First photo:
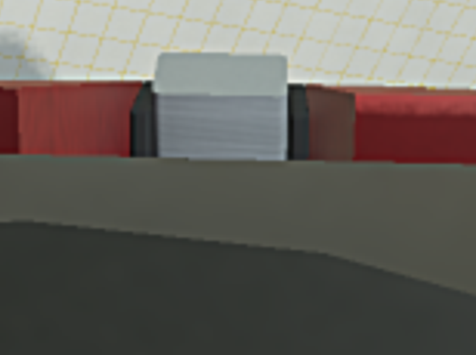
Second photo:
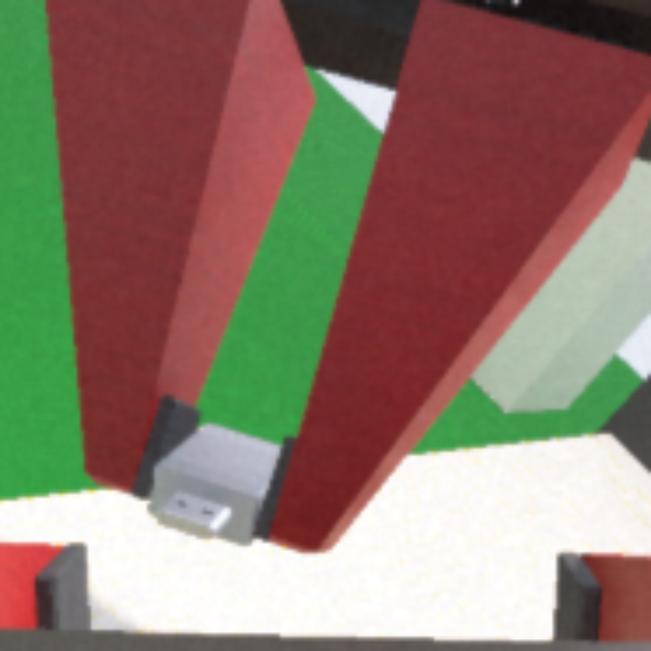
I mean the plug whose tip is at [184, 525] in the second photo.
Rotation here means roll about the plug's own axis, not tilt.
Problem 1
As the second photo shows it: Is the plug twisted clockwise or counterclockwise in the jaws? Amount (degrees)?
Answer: 1° counterclockwise
